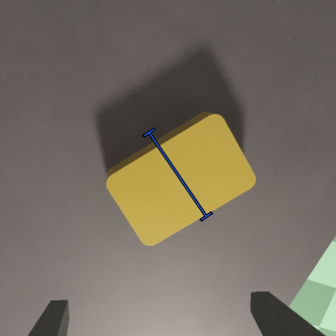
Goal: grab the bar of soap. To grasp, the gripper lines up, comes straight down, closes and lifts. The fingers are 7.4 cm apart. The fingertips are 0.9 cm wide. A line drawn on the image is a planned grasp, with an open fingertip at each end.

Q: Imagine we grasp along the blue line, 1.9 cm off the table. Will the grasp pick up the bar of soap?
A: Yes
